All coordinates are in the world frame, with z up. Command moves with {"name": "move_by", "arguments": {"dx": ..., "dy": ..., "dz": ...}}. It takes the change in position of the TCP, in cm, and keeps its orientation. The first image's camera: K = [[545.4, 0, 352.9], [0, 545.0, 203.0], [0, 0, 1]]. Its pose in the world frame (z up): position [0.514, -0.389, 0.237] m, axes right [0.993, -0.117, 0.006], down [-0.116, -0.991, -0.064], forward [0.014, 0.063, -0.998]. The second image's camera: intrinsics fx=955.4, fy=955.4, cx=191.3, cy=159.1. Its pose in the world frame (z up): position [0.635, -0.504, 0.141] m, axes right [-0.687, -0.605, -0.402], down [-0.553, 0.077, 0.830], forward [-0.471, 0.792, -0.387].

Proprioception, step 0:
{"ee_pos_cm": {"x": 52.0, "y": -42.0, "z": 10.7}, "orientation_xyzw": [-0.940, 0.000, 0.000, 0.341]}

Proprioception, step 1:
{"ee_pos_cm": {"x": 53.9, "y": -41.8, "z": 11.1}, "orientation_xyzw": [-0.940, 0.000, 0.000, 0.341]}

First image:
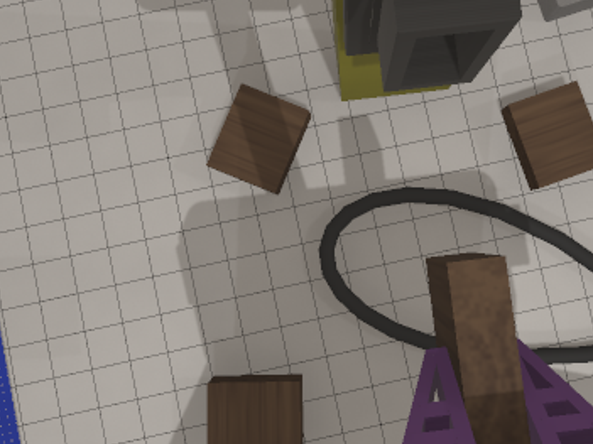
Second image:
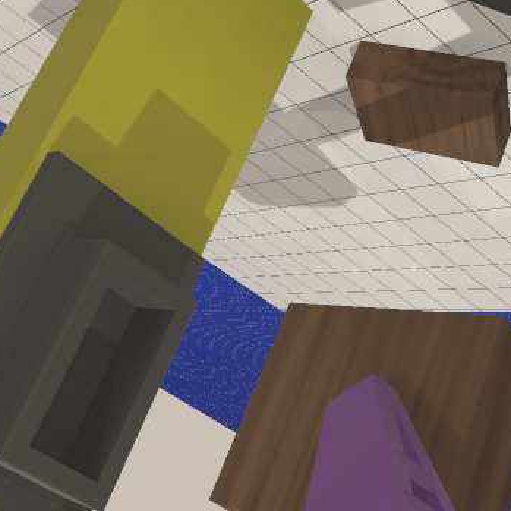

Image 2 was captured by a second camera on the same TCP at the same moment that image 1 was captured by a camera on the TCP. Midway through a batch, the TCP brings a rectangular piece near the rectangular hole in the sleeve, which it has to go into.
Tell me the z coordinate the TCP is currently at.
11.1 cm
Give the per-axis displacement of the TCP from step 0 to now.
{"x": 1.9, "y": 0.2, "z": 0.4}
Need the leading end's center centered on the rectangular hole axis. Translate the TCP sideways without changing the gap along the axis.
{"name": "move_by", "arguments": {"dx": 0.2, "dy": 0.0, "dz": -0.1}}
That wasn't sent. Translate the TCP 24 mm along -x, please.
{"name": "move_by", "arguments": {"dx": -2.4, "dy": 0.0, "dz": 0.0}}
